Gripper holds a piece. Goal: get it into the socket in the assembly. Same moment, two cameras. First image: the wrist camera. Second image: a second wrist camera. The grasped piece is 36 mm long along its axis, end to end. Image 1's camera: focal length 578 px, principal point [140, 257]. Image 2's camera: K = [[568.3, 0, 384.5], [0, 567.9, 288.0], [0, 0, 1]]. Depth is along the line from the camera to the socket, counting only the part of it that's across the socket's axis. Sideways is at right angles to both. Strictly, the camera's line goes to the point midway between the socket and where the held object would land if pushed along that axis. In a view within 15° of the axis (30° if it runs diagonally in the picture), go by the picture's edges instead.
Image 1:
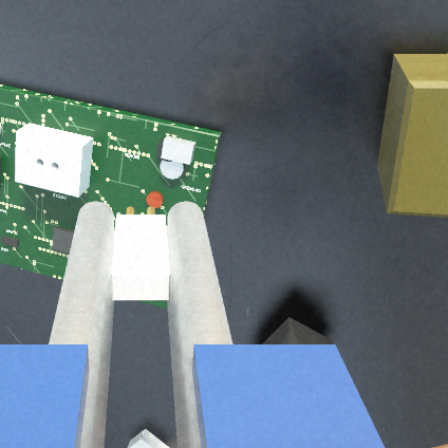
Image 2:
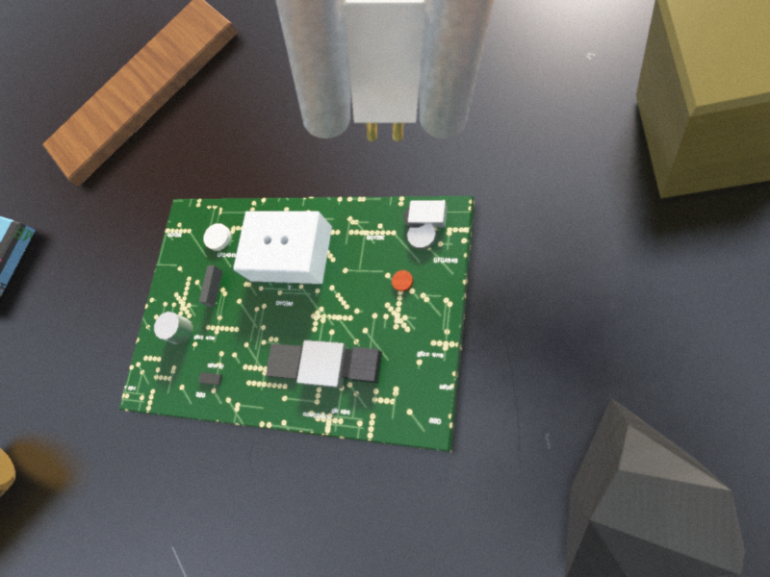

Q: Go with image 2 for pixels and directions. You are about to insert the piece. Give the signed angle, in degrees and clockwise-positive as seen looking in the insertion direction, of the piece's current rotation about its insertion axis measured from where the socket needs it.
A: -8°

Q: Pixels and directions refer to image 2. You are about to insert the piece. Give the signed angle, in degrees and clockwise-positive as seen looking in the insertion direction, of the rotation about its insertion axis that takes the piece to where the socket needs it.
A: +8°

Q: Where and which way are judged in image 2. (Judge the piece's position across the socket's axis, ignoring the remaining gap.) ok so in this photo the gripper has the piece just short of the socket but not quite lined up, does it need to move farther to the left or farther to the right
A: farther to the left

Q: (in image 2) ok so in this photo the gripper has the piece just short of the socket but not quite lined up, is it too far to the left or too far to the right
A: too far to the right

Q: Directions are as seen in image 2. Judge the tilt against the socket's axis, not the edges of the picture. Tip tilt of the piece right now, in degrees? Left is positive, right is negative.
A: +13°

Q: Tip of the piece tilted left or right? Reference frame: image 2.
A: Left
